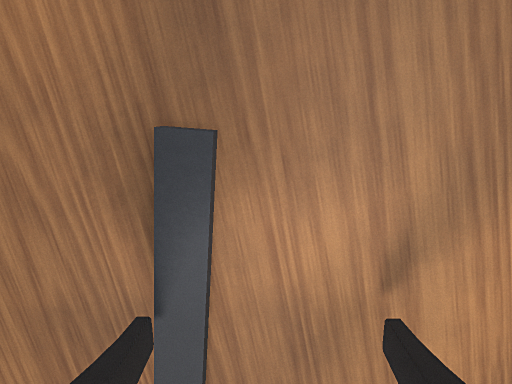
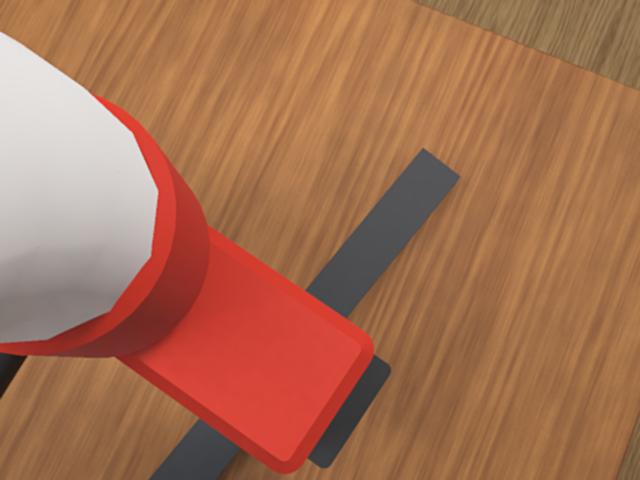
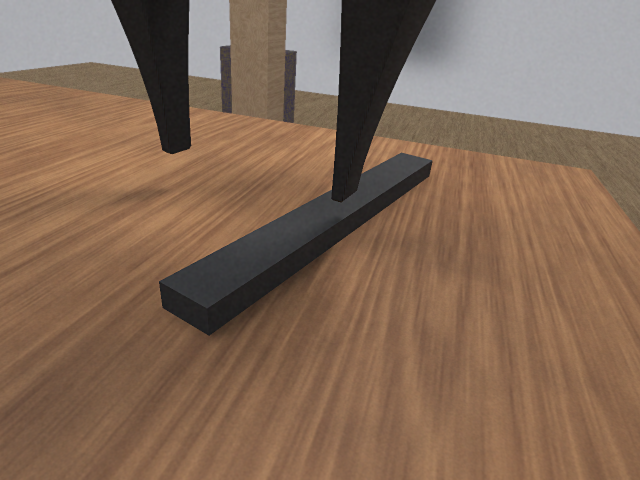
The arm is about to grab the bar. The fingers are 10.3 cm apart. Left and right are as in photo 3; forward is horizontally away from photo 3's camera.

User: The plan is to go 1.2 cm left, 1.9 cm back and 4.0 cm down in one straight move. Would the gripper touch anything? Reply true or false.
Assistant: true
